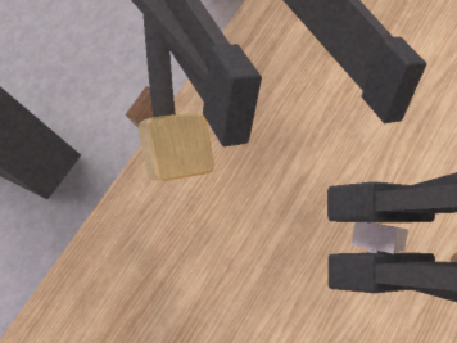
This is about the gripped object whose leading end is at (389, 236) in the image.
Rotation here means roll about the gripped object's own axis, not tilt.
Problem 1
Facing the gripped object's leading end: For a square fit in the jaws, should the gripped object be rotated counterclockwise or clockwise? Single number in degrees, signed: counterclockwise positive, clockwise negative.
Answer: -11
